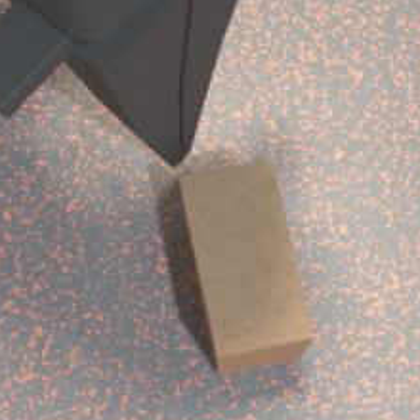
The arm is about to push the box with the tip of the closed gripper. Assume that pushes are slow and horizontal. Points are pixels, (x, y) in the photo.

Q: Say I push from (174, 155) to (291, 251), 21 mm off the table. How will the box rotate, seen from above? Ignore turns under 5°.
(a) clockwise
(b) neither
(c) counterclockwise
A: a
